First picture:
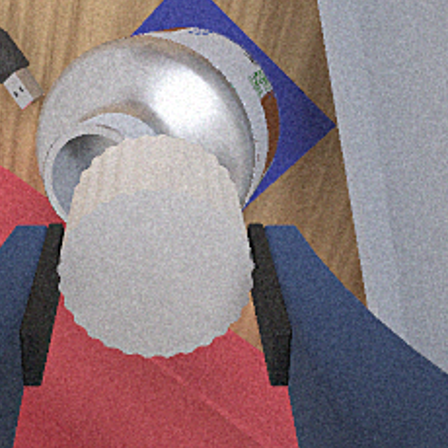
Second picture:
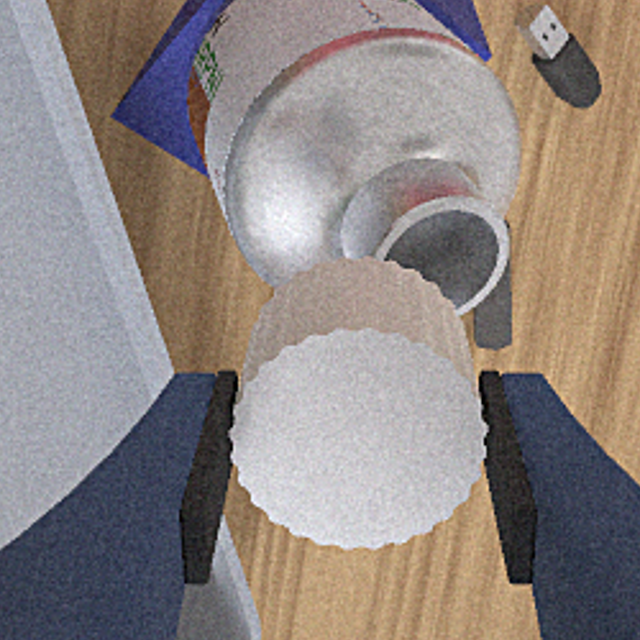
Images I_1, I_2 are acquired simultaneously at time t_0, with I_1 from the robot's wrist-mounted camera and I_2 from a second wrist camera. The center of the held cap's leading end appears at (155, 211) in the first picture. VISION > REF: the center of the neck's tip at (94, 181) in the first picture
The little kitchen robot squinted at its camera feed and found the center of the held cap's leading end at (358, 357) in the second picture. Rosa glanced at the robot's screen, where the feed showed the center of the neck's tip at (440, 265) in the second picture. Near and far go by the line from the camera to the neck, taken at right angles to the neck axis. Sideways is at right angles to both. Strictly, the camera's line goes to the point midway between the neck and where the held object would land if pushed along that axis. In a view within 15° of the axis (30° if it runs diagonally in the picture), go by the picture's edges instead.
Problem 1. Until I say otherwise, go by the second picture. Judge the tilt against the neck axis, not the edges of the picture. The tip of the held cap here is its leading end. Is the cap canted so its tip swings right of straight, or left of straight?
Right
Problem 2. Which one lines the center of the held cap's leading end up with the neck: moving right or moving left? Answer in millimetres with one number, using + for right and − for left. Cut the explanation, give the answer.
16.6
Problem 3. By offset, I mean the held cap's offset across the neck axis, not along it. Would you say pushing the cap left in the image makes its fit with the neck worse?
Yes
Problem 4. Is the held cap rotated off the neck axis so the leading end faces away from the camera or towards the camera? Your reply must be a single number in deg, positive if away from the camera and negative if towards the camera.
19
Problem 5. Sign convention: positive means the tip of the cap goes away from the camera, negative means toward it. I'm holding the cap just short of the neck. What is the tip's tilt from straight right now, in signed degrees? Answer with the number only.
19
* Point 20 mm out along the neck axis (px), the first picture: (47, 211)
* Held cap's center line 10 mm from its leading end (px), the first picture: (155, 243)
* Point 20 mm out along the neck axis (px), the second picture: (500, 350)
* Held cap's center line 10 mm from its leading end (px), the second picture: (358, 399)
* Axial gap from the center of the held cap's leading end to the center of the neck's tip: 14.8 mm
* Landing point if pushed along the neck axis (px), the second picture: (325, 291)
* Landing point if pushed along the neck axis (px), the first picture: (180, 187)
